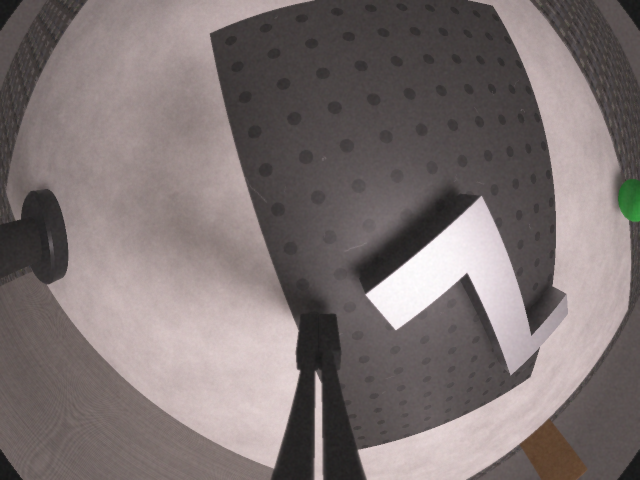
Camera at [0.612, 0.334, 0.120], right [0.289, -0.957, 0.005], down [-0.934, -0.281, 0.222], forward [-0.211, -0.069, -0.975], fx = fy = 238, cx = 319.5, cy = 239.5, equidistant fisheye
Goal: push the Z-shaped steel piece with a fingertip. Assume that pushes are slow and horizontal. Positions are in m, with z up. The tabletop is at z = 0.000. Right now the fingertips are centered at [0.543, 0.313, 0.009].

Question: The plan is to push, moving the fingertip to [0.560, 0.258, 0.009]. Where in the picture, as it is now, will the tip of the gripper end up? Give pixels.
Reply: [418, 318]

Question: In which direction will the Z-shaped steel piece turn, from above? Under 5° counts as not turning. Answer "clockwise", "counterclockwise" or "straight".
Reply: straight

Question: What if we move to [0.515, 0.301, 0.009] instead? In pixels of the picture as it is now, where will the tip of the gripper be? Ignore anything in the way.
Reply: [324, 364]

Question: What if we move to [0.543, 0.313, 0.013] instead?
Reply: [318, 326]

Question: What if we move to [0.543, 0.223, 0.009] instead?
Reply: [449, 346]
